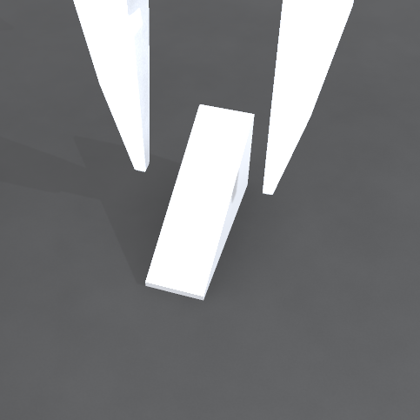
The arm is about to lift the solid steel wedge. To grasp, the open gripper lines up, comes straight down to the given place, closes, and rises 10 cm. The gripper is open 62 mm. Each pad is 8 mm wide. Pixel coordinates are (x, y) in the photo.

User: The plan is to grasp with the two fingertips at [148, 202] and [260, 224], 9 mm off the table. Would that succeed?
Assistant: Yes.
